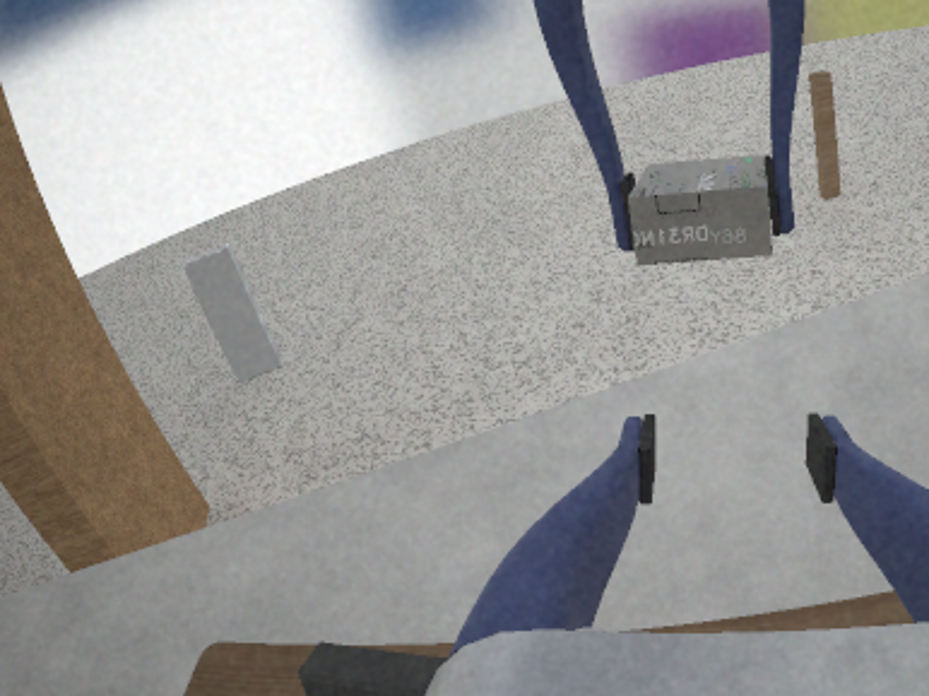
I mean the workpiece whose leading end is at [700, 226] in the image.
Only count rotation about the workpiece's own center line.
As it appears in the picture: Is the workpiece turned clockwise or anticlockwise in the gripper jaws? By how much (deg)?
clockwise, 2 deg
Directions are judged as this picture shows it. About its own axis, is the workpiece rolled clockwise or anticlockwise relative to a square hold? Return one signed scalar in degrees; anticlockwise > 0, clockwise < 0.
-2
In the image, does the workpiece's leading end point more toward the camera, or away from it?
toward
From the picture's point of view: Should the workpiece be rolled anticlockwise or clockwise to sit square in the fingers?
anticlockwise
